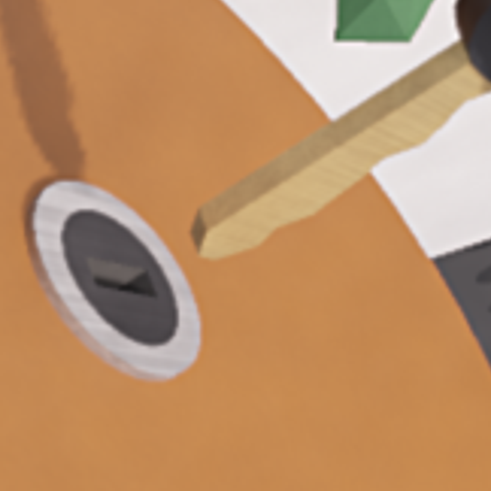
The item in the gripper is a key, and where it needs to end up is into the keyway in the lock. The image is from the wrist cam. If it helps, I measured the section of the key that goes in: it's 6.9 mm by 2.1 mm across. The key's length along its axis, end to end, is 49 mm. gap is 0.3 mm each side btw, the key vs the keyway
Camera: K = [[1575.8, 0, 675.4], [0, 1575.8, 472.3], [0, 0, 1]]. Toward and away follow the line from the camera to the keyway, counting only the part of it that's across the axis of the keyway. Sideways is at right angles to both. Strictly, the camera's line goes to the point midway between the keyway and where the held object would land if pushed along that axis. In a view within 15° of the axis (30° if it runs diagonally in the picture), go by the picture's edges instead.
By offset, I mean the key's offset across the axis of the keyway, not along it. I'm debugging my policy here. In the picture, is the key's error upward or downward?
Downward
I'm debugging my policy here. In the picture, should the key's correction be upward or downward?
Upward
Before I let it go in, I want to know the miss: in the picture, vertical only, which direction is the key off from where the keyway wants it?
Down
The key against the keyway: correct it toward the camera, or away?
away
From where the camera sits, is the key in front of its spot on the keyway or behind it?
in front
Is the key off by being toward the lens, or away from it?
Toward the lens, 3.6 mm.
